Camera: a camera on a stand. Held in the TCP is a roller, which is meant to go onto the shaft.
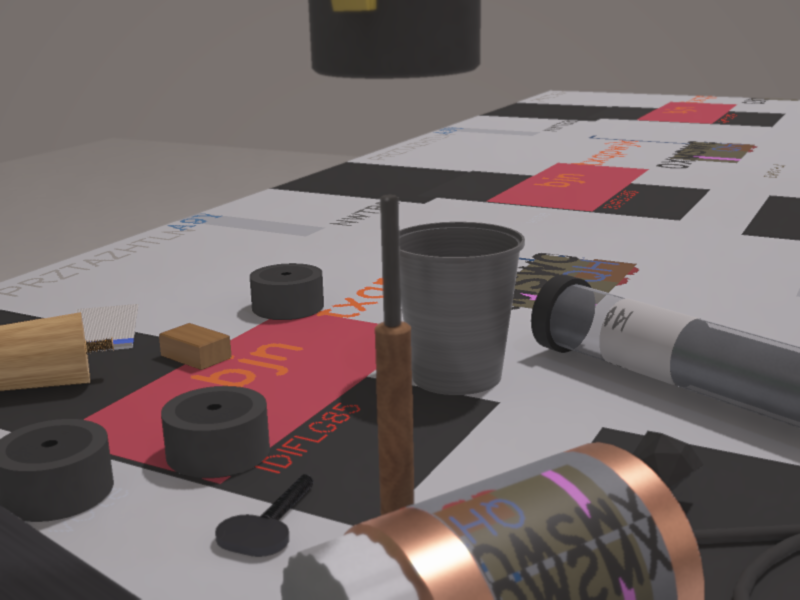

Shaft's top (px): (389, 196)
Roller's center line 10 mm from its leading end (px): (394, 19)
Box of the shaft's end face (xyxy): [382, 194, 396, 197]
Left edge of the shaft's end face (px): (381, 196)
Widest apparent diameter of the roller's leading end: 168 px
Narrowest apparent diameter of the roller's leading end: 18 px
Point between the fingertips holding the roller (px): (394, 5)
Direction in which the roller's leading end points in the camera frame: [0.02, 0.94, 0.33]
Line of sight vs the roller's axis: 84 degrees
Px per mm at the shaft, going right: 4.7
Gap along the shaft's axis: 26.4 mm
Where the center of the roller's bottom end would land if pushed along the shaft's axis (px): (399, 194)
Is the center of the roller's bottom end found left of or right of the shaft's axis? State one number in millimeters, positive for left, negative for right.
-2.2
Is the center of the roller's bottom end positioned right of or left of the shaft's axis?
Right
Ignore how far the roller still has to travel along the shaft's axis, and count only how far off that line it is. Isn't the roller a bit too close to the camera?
No
